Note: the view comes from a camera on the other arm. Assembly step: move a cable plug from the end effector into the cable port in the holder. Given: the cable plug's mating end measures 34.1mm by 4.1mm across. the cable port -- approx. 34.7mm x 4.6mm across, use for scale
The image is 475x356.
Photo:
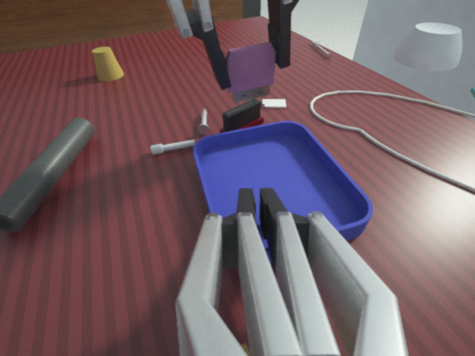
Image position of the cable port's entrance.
(241, 107)
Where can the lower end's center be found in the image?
(251, 98)
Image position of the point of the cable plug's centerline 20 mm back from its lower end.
(250, 76)
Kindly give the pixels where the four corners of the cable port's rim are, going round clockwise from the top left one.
(225, 113), (253, 100), (257, 101), (229, 115)
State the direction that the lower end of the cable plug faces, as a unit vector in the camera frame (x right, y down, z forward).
[0.06, 0.66, 0.75]
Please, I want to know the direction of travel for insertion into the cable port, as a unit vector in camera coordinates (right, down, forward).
[0.03, 0.72, 0.70]
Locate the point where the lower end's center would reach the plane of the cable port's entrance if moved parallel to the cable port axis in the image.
(251, 107)
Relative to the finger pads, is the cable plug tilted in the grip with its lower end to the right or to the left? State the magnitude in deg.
Left, 8°
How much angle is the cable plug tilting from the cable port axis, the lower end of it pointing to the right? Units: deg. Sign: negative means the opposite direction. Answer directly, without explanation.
+1
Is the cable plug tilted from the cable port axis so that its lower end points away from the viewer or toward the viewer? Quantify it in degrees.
Away, 4°
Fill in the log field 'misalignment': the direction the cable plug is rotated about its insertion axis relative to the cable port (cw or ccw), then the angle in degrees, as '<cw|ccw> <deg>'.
cw 24
